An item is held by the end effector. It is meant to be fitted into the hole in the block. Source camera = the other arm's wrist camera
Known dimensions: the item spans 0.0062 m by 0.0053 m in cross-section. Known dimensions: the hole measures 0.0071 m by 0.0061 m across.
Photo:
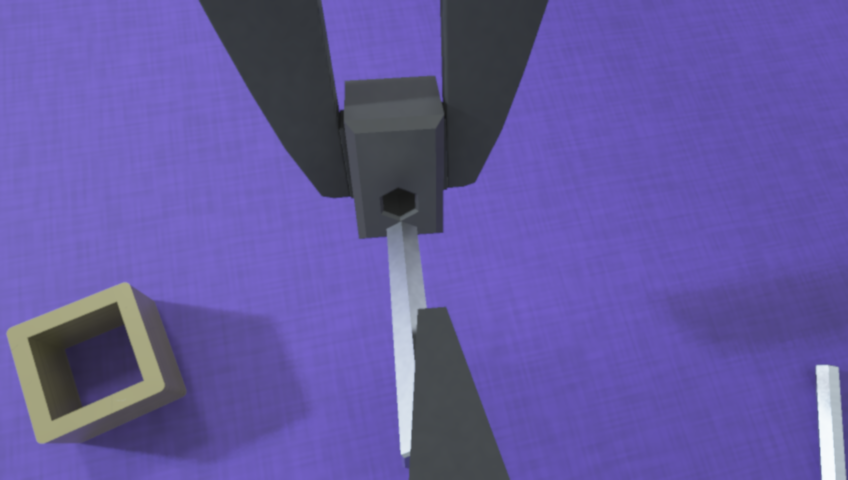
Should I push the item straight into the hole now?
Yes. It's lined up and straight, so slide it straight in.
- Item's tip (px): (401, 233)
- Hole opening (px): (399, 204)
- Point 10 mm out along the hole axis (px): (402, 240)
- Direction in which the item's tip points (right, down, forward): [-0.09, -0.67, 0.73]
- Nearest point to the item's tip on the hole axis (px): (401, 233)
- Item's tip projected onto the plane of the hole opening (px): (399, 204)
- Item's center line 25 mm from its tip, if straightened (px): (412, 345)
